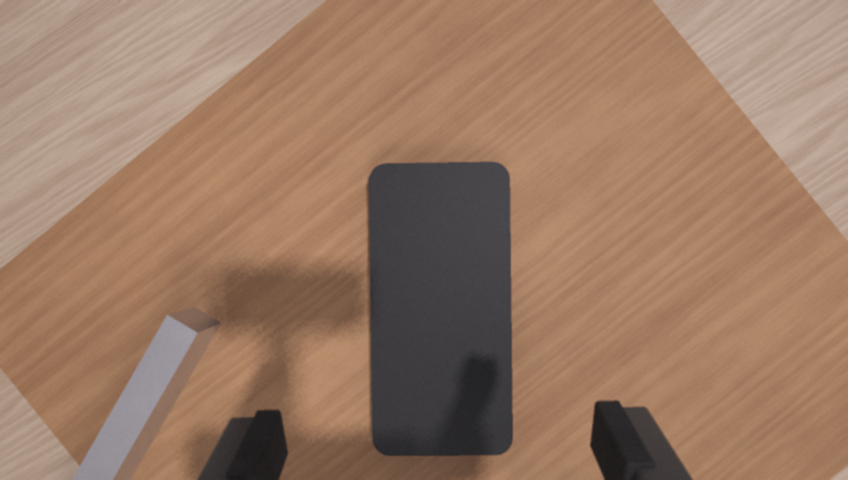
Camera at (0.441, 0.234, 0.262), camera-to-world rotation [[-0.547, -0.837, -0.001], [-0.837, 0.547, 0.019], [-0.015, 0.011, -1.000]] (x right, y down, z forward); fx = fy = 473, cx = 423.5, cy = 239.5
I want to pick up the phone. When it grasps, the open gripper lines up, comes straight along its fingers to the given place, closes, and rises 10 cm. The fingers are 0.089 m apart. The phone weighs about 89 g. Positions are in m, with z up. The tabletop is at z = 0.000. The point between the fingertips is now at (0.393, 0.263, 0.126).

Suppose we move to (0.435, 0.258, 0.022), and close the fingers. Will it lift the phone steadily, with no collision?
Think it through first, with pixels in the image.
Open fingertips: (310, 273) and (484, 268)
Their height above the table: 0.022 m
Way in: clear.
Between the pads: nothing. They close 0.011 m short of it.
Answer: No.
